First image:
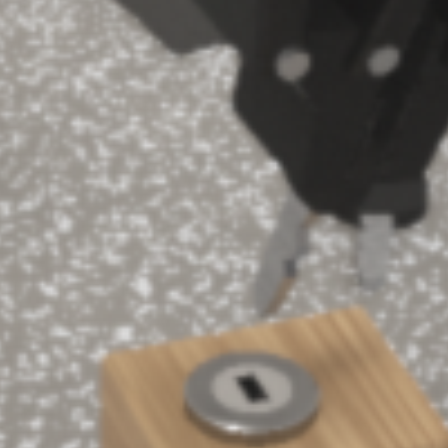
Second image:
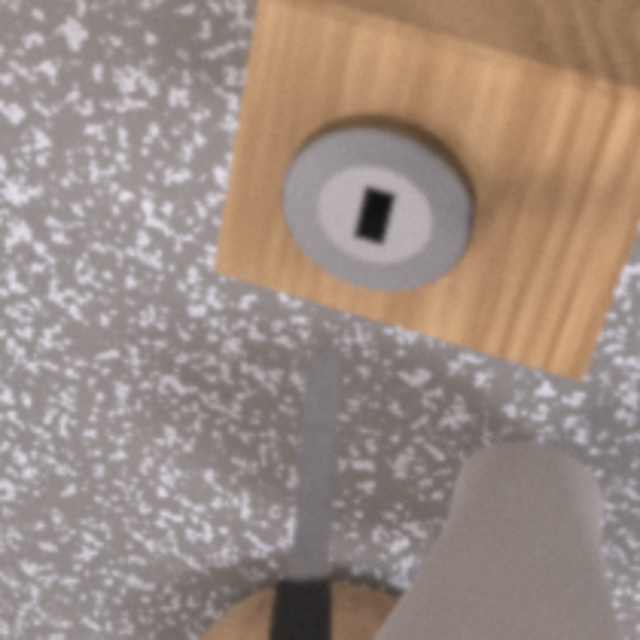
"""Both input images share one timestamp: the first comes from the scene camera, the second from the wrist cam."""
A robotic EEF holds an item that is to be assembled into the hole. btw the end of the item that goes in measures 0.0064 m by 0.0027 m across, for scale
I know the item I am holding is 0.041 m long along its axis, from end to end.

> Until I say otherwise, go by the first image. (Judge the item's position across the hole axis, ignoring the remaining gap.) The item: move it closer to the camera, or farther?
Farther

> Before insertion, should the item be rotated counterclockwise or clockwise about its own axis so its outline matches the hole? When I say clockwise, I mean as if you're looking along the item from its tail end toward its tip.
clockwise

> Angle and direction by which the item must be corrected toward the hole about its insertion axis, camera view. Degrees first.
9.7° clockwise
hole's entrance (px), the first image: (252, 388)
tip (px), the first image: (264, 312)
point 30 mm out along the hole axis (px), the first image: (259, 225)
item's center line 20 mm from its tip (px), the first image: (305, 207)
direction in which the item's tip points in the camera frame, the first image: [-0.29, 0.83, 0.48]
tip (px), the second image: (326, 354)
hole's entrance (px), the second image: (374, 215)
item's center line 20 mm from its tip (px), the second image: (309, 575)
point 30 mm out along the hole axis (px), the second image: (285, 448)
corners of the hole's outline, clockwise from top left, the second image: (365, 184), (396, 193), (383, 245), (353, 236)
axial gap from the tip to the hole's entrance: 16 mm
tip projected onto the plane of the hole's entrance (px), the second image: (369, 240)
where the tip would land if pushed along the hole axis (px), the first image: (260, 401)
